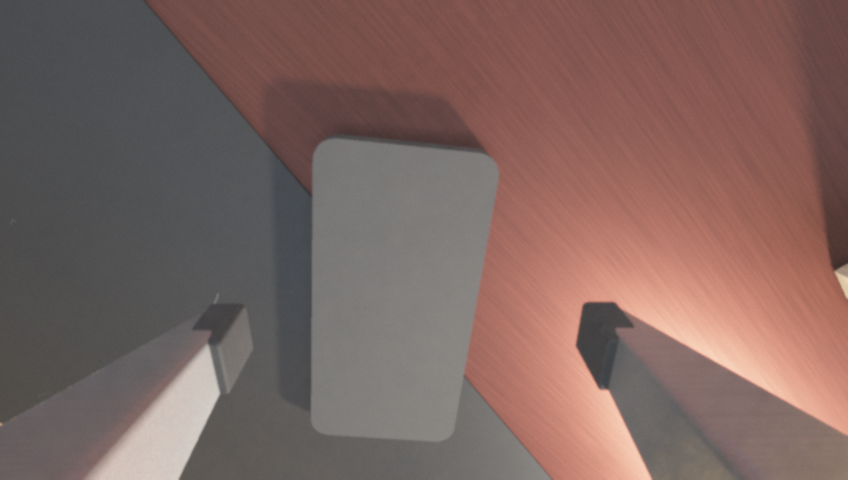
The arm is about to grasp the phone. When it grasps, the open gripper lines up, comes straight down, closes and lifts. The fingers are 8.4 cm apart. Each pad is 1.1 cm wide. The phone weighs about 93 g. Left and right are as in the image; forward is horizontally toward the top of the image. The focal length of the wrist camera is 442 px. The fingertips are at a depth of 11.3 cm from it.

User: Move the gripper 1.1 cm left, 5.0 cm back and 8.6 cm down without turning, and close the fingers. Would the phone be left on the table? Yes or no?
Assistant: No
